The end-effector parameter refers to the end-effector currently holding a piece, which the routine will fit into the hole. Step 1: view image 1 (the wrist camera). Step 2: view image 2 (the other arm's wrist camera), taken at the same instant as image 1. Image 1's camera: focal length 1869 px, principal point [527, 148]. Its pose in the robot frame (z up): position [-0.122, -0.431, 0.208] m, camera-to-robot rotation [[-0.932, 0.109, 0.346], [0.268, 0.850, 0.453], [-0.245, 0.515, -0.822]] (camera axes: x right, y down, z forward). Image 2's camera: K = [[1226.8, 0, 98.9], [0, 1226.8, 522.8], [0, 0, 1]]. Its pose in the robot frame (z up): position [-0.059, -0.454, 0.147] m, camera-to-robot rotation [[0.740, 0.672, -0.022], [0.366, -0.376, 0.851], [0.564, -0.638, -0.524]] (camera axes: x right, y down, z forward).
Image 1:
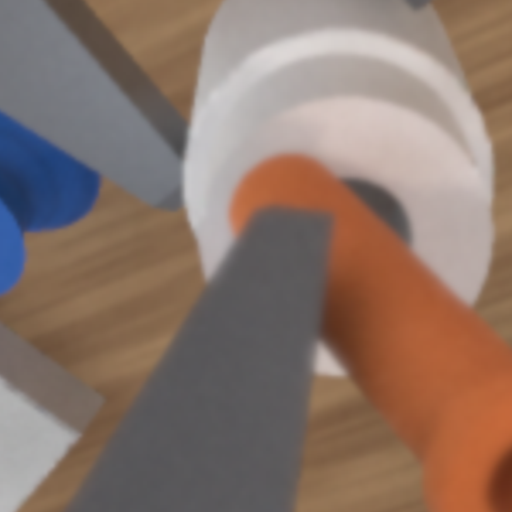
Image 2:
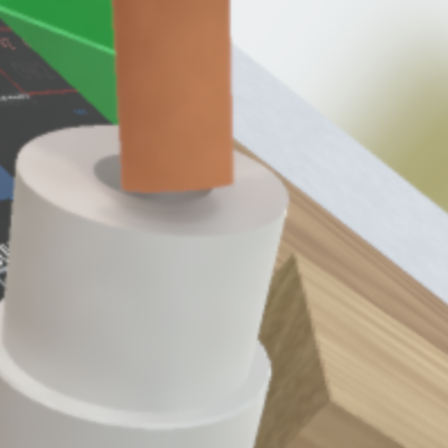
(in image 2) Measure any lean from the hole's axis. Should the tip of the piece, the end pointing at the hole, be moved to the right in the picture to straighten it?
No

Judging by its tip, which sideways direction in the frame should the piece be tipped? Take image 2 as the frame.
Left

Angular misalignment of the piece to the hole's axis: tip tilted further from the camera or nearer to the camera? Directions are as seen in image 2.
Nearer

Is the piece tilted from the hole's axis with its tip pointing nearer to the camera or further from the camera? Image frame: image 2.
Nearer
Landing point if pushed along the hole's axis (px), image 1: [284, 200]
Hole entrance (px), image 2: [153, 176]
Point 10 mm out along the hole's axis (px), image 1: [354, 296]
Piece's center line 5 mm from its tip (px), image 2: [174, 98]
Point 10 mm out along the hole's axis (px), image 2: [179, 13]
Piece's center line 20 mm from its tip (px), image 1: [420, 354]
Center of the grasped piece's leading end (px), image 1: [284, 207]
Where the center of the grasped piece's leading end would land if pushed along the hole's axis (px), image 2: [174, 206]

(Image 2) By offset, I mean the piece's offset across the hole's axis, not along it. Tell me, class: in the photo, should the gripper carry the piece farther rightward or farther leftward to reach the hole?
It should carry it farther leftward.

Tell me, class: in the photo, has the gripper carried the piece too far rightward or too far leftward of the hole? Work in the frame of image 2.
It has carried it too far rightward.
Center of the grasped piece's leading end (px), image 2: [177, 185]

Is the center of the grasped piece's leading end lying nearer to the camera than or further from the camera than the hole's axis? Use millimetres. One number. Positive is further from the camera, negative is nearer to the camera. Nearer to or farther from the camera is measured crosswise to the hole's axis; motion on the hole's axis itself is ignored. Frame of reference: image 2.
-4
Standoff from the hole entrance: 1 mm
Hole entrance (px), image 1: [347, 239]

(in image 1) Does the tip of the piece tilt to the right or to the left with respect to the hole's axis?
Left

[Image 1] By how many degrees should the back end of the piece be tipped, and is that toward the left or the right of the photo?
19°, toward the left.
